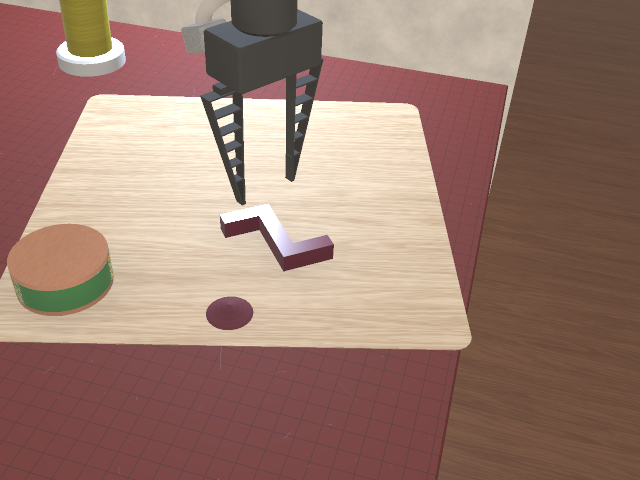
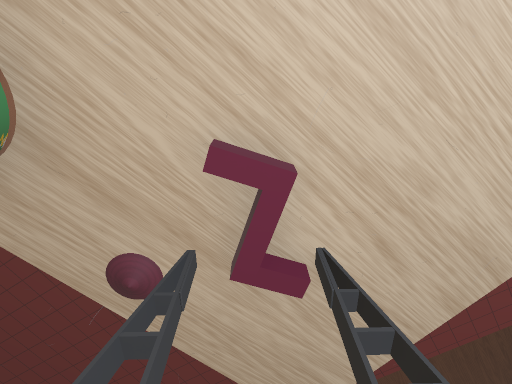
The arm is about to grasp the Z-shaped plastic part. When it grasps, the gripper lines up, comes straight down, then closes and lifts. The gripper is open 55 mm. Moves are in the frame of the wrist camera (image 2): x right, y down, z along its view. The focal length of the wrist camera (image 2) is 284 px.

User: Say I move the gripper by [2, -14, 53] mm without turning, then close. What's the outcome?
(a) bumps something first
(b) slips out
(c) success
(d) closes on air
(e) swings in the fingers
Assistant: c

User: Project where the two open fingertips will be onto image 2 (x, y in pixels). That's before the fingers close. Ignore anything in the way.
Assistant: [215, 217] and [300, 215]
